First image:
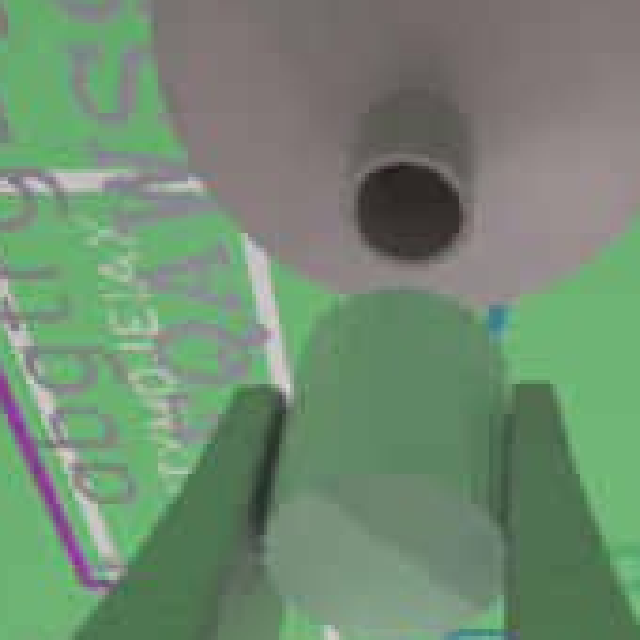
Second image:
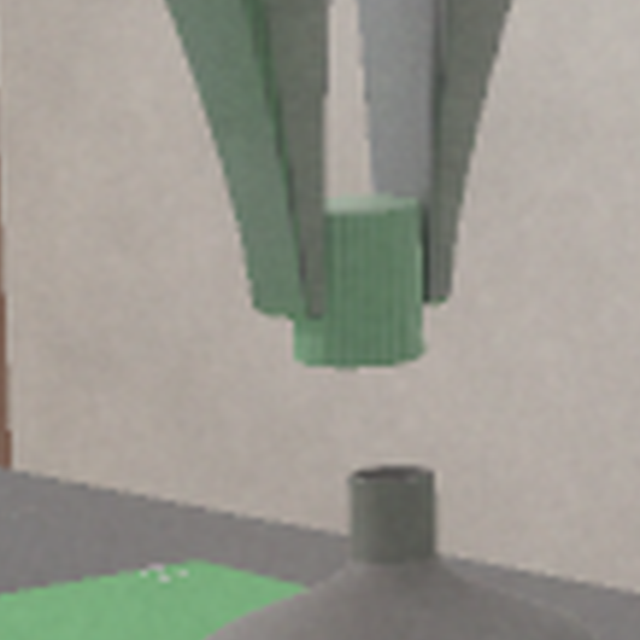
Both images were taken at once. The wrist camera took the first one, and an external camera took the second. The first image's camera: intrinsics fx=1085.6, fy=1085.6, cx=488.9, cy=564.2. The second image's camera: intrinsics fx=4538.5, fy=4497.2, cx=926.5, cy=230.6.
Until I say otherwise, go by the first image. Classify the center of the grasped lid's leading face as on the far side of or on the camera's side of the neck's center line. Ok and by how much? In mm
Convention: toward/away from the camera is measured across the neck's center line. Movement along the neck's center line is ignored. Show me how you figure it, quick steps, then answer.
The first image: leading end at (404, 377), neck at (407, 213)
The second image: leading end at (360, 357), neck at (391, 473)
Let g be the gap along the axis, d the offset away from the first image's camera, and s the offset to the right in the first image
s ≈ 1.3 mm
In the first image it looks 12.7 mm out along the axis: 0.51 g + 0.86 d - 0.01 s = 12.7
In the second image it looks 15.9 mm out along the axis: 0.98 g + 0.16 d - 0.08 s = 15.9
Solving: g = 15.4 mm, d = 5.6 mm
So: far side, 5.6 mm
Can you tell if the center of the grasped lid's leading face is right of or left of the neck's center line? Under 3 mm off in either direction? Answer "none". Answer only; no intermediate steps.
none
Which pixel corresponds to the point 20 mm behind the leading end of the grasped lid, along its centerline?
(388, 553)
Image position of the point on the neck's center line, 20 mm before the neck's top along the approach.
(390, 353)
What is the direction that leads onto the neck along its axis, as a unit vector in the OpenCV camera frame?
[0.02, -0.74, 0.67]
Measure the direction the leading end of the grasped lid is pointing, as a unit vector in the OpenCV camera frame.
[0.00, -0.74, 0.68]
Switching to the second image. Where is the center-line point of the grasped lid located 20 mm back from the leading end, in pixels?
(354, 211)
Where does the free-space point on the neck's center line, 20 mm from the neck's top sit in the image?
(386, 326)
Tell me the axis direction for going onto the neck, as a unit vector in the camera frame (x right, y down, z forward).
[0.02, 0.99, 0.13]
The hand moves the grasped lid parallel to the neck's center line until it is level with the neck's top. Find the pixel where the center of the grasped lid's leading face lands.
(363, 468)
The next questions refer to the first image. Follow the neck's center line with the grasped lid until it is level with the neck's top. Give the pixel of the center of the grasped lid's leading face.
(416, 272)
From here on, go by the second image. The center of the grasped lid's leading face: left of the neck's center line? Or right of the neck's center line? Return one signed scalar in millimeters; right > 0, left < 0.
-3.7
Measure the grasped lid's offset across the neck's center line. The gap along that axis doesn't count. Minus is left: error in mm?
-3.7 mm
